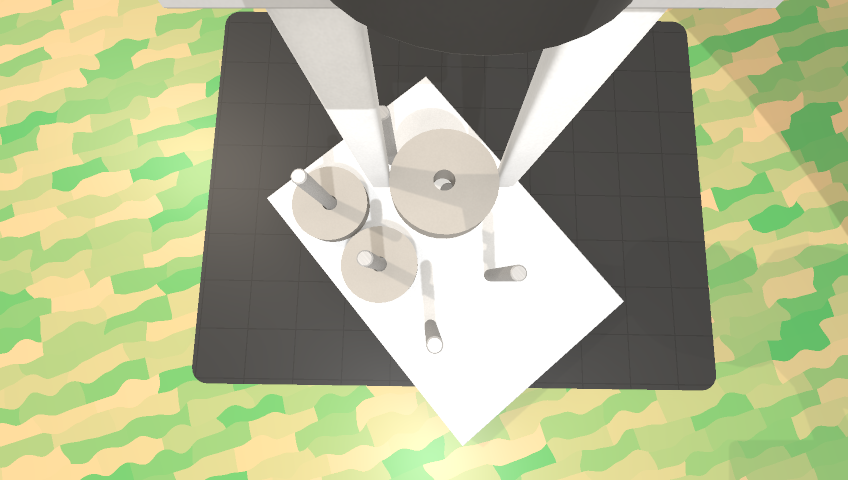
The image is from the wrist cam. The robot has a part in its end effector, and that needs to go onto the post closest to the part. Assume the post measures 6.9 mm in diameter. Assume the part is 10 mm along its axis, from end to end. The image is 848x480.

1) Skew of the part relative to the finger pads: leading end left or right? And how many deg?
0 deg

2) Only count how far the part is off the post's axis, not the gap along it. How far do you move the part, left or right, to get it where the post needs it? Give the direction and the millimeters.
2.6 mm right

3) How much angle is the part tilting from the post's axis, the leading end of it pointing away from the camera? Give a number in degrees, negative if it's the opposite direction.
-3
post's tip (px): [448, 190]
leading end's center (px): [442, 188]
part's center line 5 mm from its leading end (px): [443, 184]
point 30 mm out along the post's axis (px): [456, 165]
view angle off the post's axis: 16 deg
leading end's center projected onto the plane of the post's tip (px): [442, 189]
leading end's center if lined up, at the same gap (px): [449, 188]
